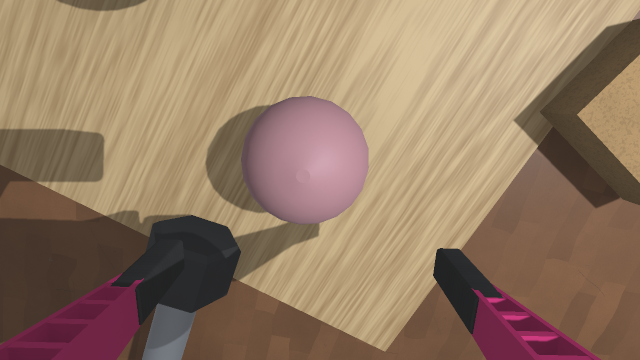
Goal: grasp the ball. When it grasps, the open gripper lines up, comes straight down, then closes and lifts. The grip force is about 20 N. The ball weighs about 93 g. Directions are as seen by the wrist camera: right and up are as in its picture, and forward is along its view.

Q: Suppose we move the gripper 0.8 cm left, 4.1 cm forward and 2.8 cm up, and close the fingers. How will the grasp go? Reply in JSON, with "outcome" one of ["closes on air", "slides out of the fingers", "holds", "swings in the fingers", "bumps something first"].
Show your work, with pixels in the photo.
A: Open fingertips: (202, 184) and (392, 190)
Their height above the table: 3.9 cm
Way in: clear.
The fingers overlap it by 2.6 cm from their tips.
Width at the pads: 6.2 cm
Once gripped, the pads press on it about 20° from head-on.
Weight: about 93 g
Center of mass: (305, 160), 1.3 cm horizontally from the middle of where it's gripped
The pads can hold that.
Answer: {"outcome": "holds"}
